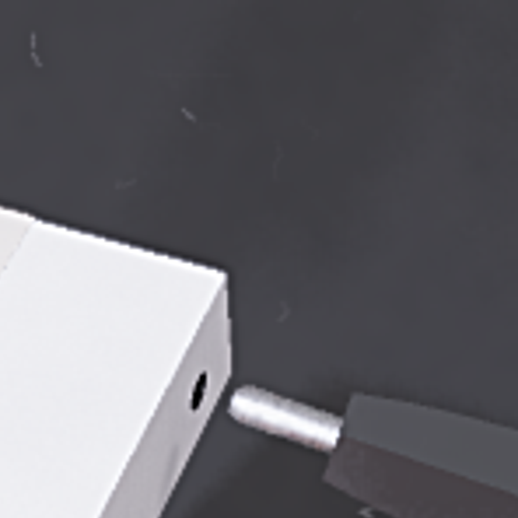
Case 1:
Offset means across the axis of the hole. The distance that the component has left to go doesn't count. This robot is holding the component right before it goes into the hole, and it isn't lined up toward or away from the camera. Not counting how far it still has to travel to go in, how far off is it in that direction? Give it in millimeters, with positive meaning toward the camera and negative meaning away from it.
+5.3 mm

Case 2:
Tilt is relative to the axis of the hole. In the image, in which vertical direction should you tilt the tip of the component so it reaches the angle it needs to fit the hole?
Down

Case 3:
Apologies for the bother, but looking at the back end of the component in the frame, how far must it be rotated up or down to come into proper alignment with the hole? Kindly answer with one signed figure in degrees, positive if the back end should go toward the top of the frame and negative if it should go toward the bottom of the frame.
+3°

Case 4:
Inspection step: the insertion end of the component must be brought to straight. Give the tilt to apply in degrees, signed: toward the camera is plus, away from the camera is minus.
-11°

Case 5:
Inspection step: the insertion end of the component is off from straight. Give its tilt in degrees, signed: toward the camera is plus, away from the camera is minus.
11°
